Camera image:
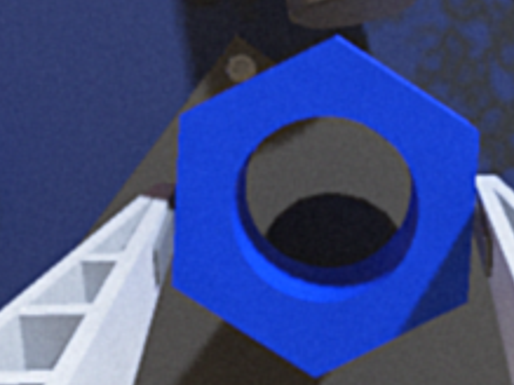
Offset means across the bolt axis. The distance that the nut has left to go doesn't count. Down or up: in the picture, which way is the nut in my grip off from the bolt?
up

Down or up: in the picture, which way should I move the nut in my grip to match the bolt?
down

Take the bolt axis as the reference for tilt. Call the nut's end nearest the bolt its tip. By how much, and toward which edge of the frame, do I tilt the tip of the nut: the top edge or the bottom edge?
12.8° toward the bottom edge

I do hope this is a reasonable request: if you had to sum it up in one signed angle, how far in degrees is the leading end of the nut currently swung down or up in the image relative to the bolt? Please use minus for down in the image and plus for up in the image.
+12.8°

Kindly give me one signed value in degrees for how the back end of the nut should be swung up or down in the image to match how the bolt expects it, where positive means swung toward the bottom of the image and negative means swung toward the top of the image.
-12.8°
